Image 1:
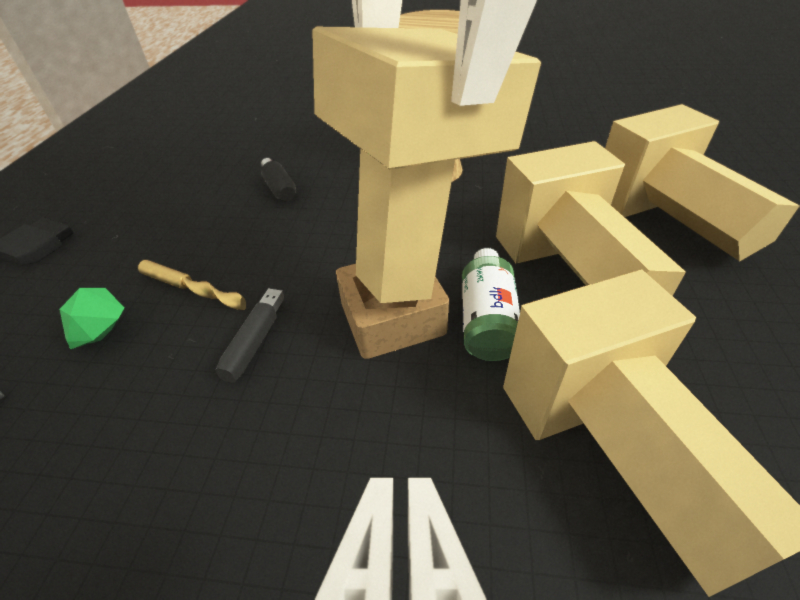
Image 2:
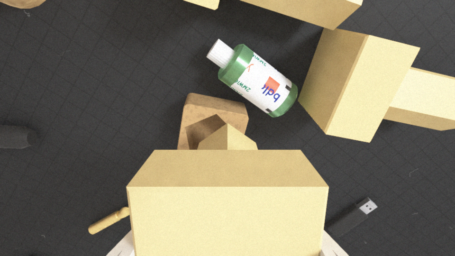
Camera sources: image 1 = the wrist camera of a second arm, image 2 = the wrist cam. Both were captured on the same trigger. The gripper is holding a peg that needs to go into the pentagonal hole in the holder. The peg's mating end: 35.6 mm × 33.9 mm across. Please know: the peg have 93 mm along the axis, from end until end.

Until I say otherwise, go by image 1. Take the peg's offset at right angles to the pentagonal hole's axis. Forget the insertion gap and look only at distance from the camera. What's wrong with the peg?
Too close to the camera.
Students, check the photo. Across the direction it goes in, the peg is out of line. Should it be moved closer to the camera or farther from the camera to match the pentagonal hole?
Farther
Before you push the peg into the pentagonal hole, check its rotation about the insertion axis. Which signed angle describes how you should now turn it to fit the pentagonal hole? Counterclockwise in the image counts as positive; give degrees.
-12.2°
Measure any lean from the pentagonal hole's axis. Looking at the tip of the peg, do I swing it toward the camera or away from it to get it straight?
Away
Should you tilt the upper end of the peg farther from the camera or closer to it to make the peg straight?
closer
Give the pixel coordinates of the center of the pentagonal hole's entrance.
[390, 284]
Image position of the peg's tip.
[397, 279]
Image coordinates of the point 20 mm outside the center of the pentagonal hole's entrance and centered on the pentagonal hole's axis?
[387, 251]
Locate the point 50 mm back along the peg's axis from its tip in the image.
[409, 171]
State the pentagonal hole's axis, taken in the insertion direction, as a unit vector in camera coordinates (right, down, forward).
[0.04, 0.70, 0.71]
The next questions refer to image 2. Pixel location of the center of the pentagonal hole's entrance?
[210, 139]
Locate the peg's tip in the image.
[227, 151]
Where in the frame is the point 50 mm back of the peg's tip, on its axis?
[227, 192]
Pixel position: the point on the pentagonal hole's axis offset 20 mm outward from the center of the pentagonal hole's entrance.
[210, 155]
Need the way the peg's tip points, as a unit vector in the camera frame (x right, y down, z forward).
[0.00, -0.28, 0.96]
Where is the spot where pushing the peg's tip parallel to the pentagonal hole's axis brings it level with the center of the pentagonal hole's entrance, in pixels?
[226, 141]
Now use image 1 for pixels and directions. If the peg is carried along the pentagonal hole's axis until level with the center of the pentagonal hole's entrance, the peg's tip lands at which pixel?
[398, 299]
